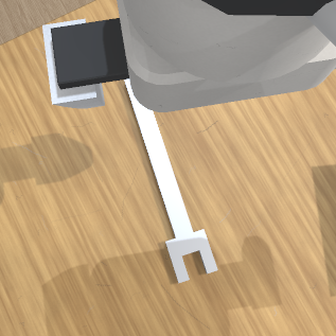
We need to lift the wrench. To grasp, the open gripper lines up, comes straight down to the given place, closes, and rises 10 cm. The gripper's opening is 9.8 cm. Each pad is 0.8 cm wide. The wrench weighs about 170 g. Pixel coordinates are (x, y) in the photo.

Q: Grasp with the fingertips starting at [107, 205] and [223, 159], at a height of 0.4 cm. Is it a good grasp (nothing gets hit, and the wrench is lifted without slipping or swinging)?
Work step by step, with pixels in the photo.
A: Way in: clear.
The fingers overlap it by 0.4 cm from their tips.
Width at the pads: 1.4 cm
Once gripped, the pads press on it head-on.
Weight: about 170 g
Center of mass: [166, 181], 0.0 cm horizontally from the middle of where it's gripped
The pads can hold that.
Answer: Yes.
